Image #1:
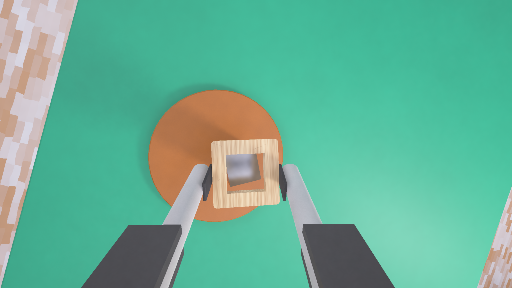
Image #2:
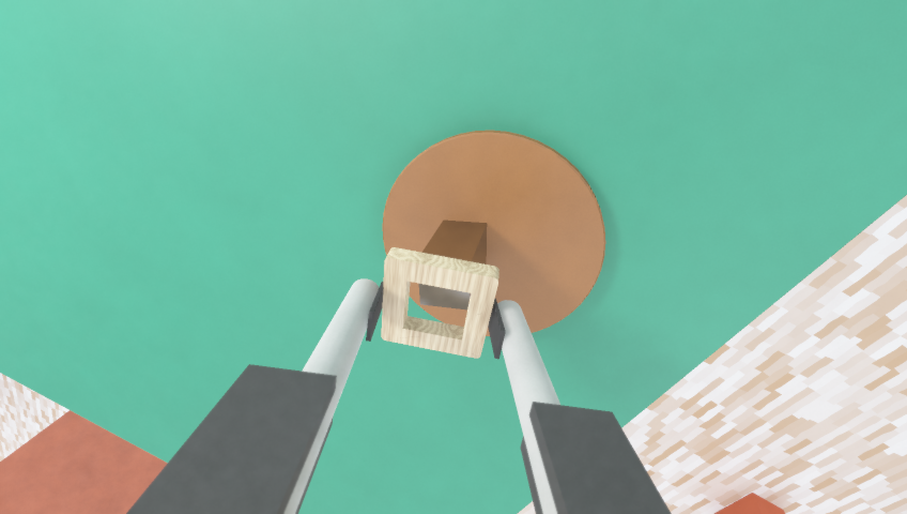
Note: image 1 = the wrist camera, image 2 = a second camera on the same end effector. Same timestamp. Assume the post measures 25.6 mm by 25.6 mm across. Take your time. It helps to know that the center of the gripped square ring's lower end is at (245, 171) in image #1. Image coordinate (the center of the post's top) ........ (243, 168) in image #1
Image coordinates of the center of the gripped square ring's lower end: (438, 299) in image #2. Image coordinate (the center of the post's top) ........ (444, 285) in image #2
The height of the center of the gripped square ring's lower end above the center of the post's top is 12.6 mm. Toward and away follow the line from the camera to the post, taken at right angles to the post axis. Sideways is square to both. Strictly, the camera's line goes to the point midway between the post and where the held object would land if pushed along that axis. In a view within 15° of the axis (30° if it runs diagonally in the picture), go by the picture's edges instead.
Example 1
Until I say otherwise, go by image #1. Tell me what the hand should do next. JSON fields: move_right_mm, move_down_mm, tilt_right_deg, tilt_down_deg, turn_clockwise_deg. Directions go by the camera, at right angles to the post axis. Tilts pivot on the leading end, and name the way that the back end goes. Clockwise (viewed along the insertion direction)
{"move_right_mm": 0.7, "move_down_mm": -0.3, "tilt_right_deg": 6, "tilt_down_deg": 5, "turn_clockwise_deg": -10}
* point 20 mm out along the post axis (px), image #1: (248, 173)
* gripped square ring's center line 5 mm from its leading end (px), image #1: (245, 172)
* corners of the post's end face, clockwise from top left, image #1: (224, 156), (255, 148), (261, 179), (230, 187)
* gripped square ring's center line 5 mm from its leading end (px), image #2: (436, 306)
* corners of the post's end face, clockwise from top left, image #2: (417, 259), (470, 264), (470, 310), (420, 304)
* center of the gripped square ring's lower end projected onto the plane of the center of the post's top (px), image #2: (445, 285)
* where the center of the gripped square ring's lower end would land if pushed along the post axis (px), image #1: (242, 168)
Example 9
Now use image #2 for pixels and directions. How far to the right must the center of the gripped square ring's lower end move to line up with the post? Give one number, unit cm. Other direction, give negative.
-0.06
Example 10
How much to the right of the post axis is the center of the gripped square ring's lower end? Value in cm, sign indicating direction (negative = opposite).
0.06
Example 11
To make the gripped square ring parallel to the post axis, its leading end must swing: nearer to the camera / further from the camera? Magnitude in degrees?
3 deg further
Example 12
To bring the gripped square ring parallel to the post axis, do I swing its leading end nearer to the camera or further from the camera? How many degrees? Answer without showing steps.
3 deg further
